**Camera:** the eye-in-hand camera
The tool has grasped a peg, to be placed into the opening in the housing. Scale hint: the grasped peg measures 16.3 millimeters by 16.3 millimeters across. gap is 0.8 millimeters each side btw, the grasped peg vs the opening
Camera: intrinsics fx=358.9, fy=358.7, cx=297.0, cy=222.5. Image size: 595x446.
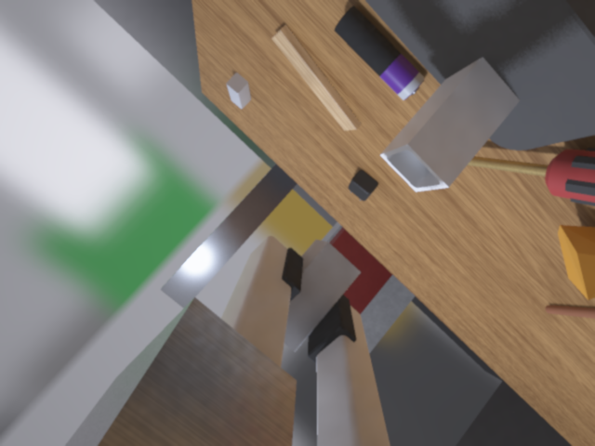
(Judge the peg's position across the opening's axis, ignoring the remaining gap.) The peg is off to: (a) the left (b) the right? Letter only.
a
